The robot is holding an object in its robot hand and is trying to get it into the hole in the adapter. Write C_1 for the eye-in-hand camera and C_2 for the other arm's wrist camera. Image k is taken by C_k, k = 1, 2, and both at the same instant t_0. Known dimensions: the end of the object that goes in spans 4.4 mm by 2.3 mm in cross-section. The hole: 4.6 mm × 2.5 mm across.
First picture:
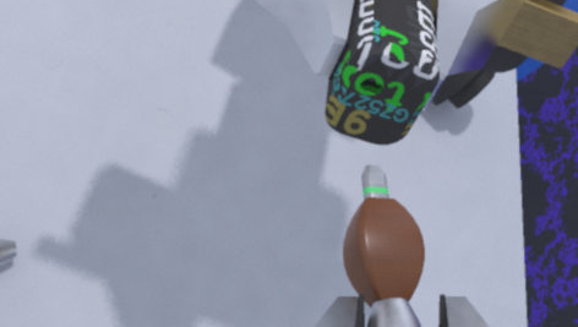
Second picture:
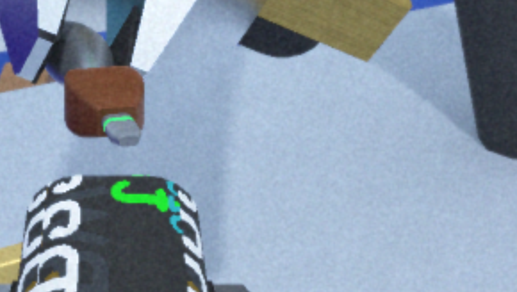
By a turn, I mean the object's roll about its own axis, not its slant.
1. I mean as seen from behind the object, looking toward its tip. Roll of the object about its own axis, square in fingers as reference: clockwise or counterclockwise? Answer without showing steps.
Clockwise
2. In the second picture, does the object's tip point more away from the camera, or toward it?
Toward
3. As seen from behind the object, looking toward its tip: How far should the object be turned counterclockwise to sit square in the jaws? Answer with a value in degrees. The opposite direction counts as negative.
24
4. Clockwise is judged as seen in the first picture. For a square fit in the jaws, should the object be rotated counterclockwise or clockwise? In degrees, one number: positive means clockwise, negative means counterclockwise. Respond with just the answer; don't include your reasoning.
-24
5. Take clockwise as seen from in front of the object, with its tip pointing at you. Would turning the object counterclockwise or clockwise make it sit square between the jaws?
Clockwise
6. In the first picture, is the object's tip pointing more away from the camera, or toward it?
Away
